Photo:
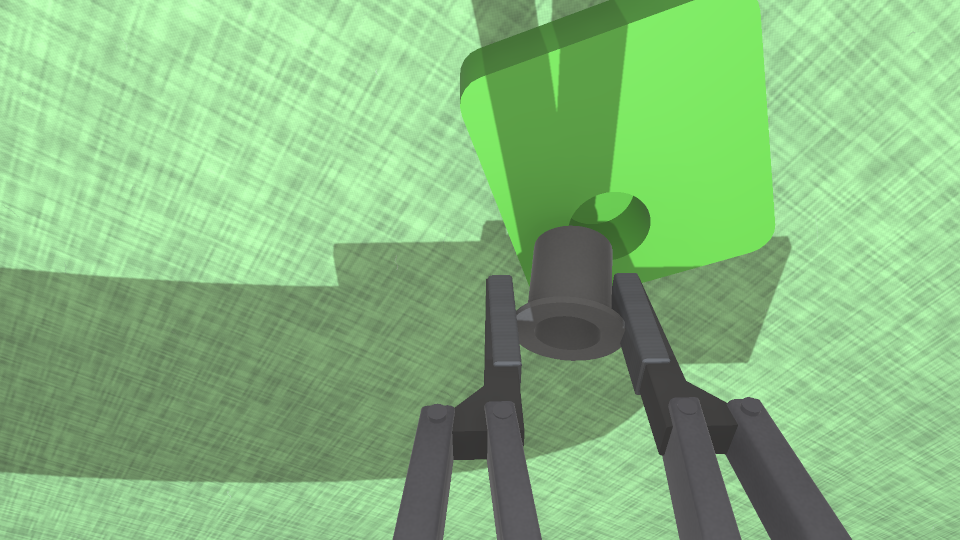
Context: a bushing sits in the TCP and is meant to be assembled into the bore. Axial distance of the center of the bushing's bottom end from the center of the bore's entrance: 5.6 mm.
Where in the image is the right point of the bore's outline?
(649, 215)
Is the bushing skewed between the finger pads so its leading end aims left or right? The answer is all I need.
right
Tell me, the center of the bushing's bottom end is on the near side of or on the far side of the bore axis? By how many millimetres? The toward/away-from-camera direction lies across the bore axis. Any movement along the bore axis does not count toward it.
0.4 mm to the far side
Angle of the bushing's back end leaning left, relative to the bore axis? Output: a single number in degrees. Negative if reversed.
15
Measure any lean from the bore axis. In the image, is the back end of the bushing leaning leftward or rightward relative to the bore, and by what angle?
Leftward, 15°
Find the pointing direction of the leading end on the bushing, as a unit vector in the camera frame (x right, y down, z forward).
[0.14, -0.81, 0.57]
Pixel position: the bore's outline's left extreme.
(569, 239)
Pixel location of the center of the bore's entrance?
(609, 227)
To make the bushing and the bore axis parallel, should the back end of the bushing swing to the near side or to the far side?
near side
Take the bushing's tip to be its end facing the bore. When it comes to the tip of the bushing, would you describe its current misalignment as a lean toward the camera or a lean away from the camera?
Toward
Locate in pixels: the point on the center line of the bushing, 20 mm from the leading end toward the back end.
(569, 303)
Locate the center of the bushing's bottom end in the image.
(572, 250)
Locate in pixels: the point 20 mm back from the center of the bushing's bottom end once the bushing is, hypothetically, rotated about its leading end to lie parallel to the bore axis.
(582, 289)
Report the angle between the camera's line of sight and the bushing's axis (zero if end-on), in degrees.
52
